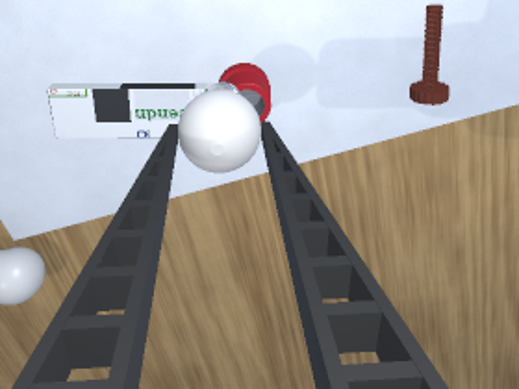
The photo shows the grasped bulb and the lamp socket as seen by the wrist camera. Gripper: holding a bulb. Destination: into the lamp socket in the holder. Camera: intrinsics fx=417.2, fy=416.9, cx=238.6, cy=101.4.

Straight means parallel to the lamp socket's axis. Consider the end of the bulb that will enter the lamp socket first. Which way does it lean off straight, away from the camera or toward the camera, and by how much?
Away from the camera, 3°
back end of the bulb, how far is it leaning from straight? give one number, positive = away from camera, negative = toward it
-3°
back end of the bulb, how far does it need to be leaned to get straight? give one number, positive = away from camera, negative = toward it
+3°
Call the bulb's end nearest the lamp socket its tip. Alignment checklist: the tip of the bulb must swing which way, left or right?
left
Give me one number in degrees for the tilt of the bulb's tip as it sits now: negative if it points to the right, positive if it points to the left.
-3°
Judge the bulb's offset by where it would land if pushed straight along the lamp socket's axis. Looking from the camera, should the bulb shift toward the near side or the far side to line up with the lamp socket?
Far side
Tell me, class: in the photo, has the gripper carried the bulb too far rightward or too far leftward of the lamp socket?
It has carried it too far leftward.
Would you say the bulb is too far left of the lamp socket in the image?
Yes
